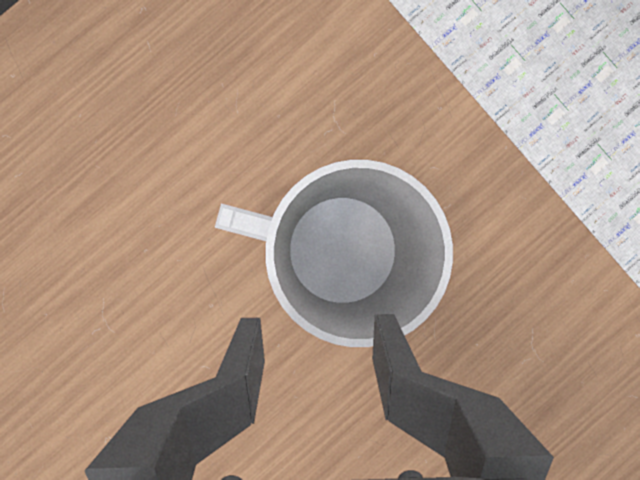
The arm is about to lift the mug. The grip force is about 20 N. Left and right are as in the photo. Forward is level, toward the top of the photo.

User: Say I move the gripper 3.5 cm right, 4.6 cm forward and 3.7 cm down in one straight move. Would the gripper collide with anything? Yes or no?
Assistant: Yes

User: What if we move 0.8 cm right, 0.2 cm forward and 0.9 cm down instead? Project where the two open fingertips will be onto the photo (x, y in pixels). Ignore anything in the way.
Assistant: (287, 327) and (390, 325)

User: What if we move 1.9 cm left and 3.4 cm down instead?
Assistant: (233, 319) and (320, 317)

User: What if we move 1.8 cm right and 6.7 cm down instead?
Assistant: (314, 307) and (385, 305)

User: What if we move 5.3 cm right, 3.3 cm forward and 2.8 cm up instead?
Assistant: (433, 249) and (572, 246)
